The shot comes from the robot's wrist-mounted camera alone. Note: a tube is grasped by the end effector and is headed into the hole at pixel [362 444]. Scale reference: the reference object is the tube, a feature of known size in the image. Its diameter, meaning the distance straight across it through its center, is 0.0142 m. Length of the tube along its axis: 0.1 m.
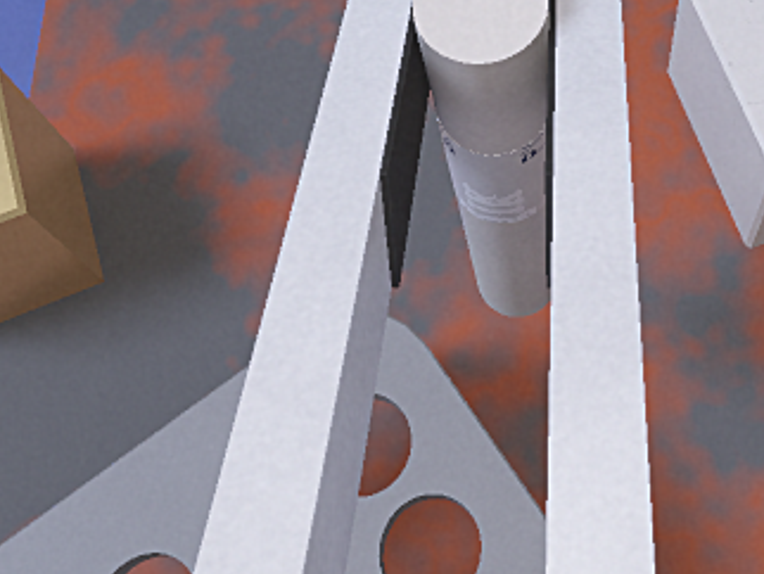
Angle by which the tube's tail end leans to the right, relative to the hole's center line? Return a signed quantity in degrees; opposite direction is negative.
0

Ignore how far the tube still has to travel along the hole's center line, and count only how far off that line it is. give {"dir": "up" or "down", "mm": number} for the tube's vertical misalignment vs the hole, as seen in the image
{"dir": "up", "mm": 25.9}

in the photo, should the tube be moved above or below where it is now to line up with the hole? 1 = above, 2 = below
2

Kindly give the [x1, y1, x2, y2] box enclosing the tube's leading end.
[481, 240, 555, 314]

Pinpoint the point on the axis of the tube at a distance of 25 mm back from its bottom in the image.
[512, 230]

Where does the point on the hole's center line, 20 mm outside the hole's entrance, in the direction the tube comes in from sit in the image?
[343, 421]

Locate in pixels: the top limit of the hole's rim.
[366, 392]

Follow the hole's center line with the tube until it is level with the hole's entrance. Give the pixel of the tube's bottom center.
[519, 287]

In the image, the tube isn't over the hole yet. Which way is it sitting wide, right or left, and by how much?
Right, 25.6 mm

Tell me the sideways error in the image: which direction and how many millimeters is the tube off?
Right, 25.6 mm

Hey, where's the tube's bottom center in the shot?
[518, 276]
